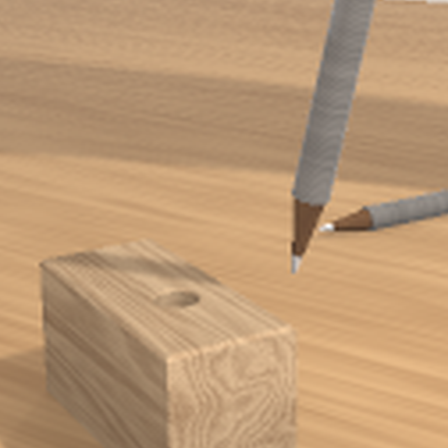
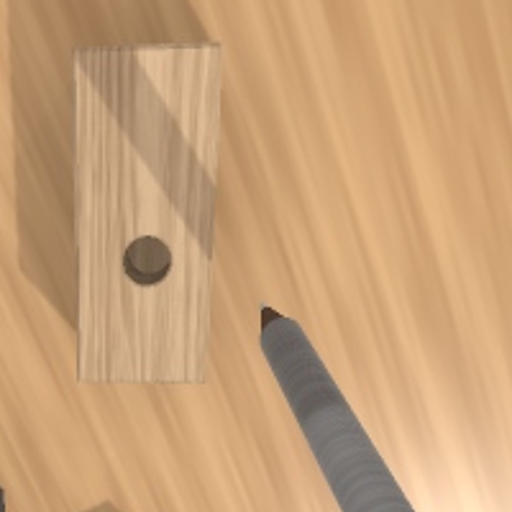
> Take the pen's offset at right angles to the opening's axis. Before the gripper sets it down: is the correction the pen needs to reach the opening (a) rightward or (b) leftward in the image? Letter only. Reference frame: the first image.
b
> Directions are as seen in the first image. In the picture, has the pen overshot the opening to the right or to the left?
It has overshot to the right.
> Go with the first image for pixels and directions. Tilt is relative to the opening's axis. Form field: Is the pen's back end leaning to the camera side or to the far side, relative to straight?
The back end leans 5° to the camera side.
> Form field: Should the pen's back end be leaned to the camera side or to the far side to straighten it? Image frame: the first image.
The back end should be leaned 5° to the far side.
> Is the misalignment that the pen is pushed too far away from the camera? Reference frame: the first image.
Yes
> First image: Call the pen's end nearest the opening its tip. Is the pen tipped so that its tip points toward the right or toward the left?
Its tip points toward the left.
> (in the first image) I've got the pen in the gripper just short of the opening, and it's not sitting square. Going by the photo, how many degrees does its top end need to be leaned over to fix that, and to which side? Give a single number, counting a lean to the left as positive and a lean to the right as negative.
12°
